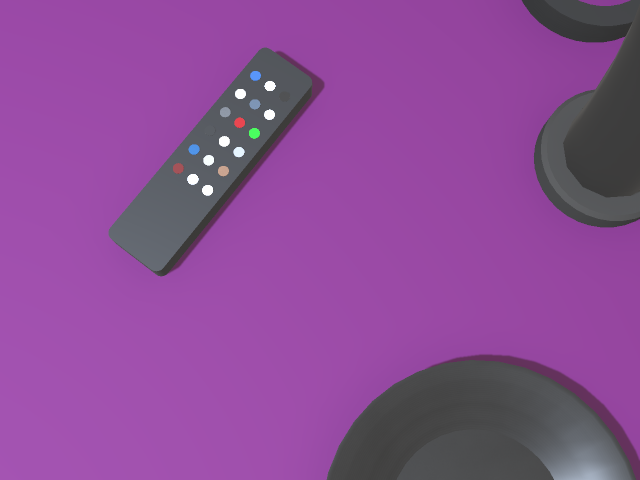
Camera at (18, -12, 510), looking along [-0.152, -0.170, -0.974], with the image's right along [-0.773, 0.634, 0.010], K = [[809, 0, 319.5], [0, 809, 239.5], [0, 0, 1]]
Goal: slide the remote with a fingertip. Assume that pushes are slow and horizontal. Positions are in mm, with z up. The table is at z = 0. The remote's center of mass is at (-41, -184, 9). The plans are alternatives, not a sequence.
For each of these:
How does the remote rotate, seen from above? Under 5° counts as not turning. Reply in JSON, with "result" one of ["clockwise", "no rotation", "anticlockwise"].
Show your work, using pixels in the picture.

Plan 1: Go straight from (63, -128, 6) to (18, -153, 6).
Center of mass: (214, 159)
Path: (136, 327) to (170, 252)
Looking along the push, its line passes 2 mm left of the center of mass.
That leaves almost no lever to turn it.
Answer: {"result": "no rotation"}

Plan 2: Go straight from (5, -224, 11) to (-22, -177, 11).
Center of mass: (214, 159)
Path: (119, 156) to (196, 184)
Looking along the push, its line passes 20 mm right of the center of mass.
Pushing on the right turns it counterclockwise.
Answer: {"result": "anticlockwise"}

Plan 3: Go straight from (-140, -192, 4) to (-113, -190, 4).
Center of mass: (214, 159)
Path: (324, 66) to (294, 92)
The line of the push goes through the center of mass.
That leaves almost no lever to turn it.
Answer: {"result": "no rotation"}
